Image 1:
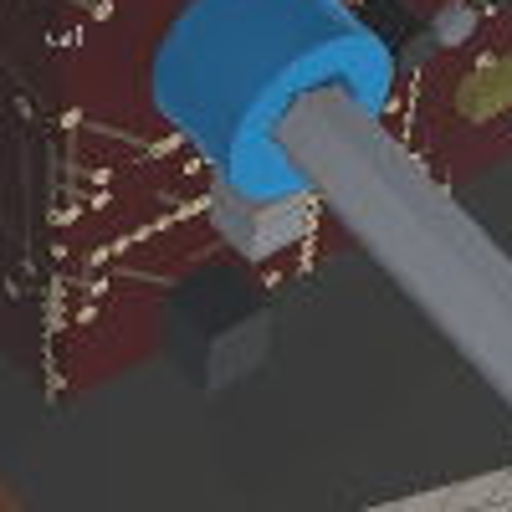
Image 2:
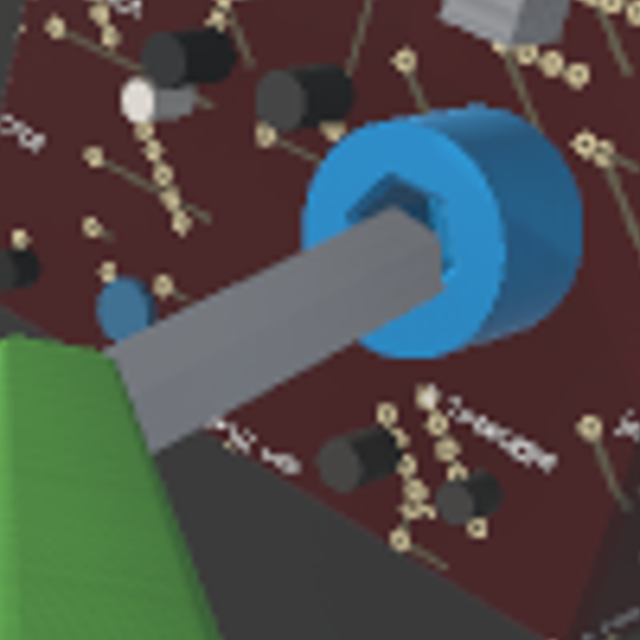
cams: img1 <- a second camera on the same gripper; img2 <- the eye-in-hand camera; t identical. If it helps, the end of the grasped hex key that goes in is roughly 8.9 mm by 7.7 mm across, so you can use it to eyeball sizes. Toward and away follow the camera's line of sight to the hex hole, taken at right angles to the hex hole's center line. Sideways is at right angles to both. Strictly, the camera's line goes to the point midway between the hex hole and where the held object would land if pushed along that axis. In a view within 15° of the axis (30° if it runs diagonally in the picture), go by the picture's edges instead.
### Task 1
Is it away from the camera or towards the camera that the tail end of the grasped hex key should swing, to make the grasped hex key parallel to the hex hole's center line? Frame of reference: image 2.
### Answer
Away
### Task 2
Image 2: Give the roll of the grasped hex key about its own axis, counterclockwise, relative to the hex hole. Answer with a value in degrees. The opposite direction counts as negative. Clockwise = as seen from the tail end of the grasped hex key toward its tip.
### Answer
-10
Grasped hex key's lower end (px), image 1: x=309, y=118
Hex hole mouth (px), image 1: x=312, y=118
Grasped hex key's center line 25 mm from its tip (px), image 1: x=467, y=287
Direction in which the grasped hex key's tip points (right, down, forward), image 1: [-0.62, -0.63, 0.47]
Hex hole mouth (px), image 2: x=400, y=240
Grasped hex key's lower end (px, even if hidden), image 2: x=402, y=259
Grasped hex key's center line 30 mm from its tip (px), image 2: x=184, y=373
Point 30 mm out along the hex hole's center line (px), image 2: x=156, y=299
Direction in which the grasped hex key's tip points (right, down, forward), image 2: [0.63, -0.27, 0.73]
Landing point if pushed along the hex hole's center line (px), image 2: x=406, y=258
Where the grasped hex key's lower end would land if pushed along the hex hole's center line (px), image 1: x=305, y=114
